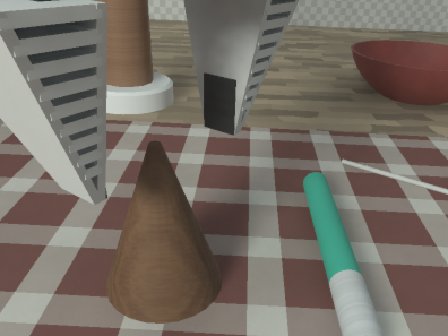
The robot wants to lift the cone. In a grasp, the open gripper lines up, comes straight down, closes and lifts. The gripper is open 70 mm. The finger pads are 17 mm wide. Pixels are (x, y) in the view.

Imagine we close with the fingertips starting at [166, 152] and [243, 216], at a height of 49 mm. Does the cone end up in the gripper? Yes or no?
No
